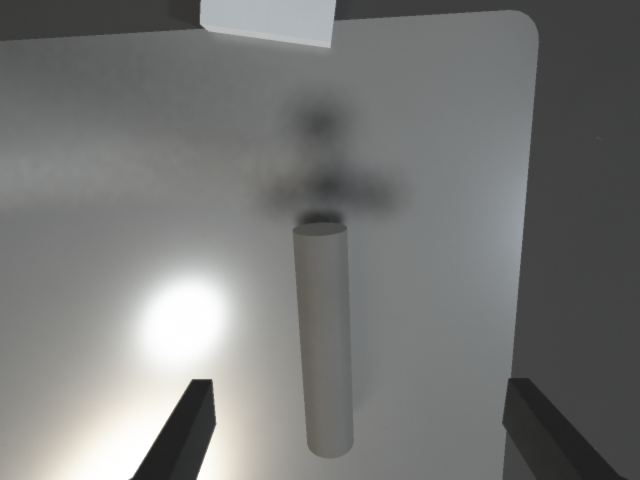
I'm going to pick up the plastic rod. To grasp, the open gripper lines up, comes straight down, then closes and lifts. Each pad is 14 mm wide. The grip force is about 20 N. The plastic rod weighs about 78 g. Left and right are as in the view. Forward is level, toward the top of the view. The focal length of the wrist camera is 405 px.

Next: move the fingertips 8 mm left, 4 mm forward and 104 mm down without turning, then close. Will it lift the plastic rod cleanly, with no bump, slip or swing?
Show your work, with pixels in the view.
Open fingertips: (249, 260) and (399, 259)
Their height above the table: 26 mm
Way in: clear.
The fingers overlap it by 2 mm from their tips.
They meet a corner or a slope.
That's too steep for friction to hold.
Answer: No

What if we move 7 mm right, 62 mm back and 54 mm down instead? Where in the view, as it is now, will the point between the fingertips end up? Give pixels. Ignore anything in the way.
(360, 443)

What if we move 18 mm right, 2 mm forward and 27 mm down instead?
(406, 342)

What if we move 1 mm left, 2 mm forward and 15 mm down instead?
(352, 363)

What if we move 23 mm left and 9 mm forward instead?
(272, 371)

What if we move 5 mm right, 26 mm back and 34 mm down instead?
(363, 402)

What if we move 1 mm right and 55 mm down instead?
(349, 310)

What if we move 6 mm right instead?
(381, 401)

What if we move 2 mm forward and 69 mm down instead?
(344, 292)
